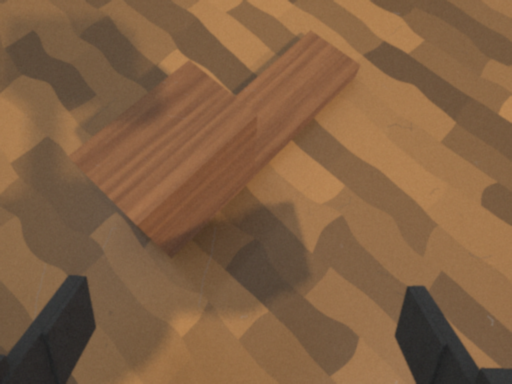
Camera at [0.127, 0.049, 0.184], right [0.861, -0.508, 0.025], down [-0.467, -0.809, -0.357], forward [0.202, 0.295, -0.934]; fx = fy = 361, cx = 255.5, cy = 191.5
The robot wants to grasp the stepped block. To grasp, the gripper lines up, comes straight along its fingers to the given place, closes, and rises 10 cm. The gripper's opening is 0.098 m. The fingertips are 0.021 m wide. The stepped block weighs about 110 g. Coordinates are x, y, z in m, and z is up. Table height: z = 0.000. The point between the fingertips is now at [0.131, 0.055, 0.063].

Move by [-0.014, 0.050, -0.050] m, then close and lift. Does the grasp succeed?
No
